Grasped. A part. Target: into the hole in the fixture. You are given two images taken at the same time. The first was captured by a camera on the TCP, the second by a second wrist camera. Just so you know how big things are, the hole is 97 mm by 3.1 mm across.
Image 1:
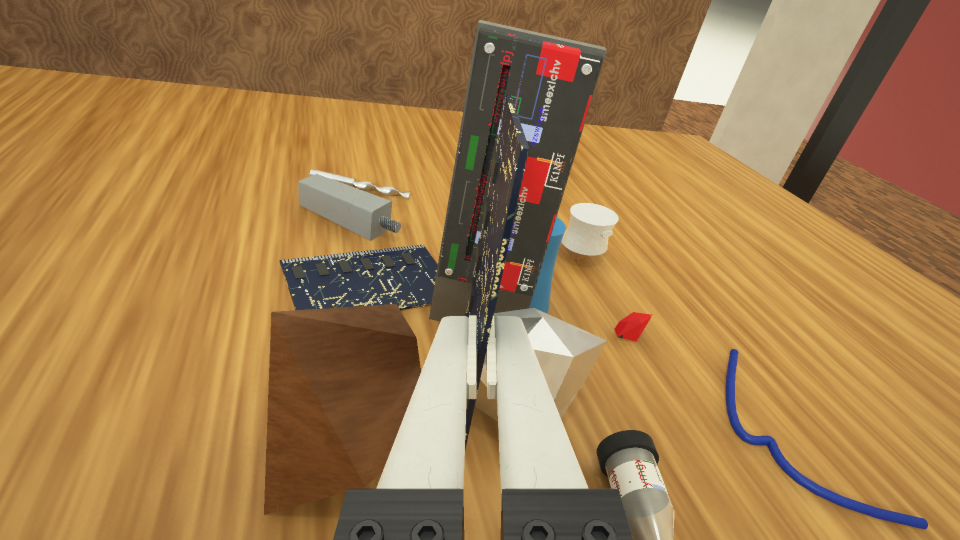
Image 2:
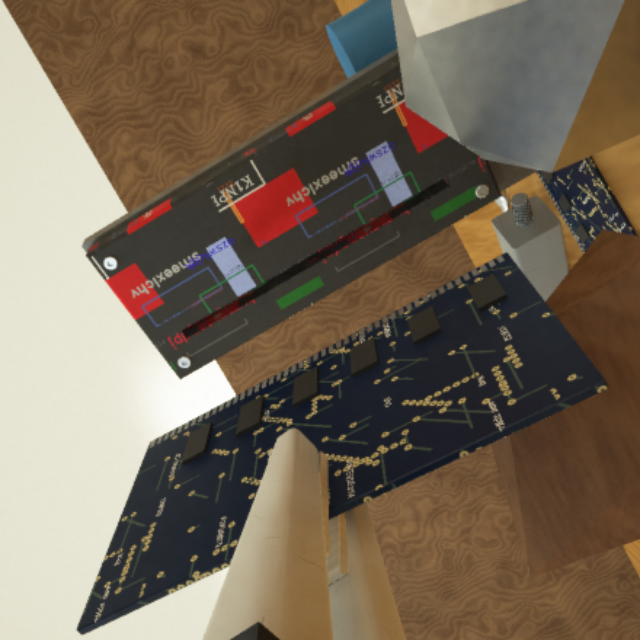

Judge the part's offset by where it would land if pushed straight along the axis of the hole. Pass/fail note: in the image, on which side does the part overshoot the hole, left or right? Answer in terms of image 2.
Left
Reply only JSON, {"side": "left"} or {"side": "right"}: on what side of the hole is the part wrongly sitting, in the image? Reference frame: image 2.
{"side": "left"}
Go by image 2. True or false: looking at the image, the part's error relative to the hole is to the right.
False
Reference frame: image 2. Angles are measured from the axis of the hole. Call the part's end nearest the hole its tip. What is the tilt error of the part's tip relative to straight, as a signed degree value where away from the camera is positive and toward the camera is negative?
+4°
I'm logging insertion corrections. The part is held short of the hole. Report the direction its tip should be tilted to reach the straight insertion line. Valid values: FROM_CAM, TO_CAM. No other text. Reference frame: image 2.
TO_CAM
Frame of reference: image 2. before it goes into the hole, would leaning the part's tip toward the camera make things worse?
no
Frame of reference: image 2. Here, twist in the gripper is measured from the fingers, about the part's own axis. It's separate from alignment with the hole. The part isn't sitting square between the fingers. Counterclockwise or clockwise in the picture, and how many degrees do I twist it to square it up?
Counterclockwise, 9°
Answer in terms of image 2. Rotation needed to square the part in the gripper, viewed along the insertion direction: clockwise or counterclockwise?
Counterclockwise
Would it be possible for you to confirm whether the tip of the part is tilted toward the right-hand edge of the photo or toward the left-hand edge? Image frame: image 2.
It is tilted toward the right-hand edge.
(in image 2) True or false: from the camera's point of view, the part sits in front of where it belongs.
True
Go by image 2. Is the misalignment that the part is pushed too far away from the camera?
No
